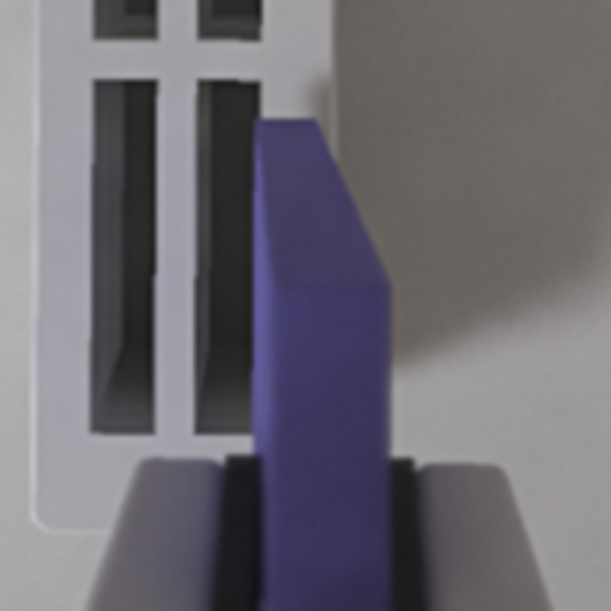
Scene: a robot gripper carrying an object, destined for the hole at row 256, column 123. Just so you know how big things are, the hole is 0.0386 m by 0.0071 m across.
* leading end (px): (284, 300)
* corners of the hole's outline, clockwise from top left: (92, 78), (158, 78), (155, 435), (89, 434)
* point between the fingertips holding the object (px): (319, 504)
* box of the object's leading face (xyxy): [252, 117, 315, 484]
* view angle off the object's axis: 14 degrees
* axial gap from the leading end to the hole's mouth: 0.6 cm
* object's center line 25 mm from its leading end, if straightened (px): (283, 383)
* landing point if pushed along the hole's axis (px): (284, 284)

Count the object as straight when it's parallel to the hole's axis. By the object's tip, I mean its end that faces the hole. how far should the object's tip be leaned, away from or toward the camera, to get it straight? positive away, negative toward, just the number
-3°

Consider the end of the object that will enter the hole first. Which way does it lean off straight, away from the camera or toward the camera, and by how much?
Away from the camera, 3°

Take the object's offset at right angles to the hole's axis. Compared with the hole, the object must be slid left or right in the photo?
Left

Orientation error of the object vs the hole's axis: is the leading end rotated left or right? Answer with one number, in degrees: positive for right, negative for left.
-1
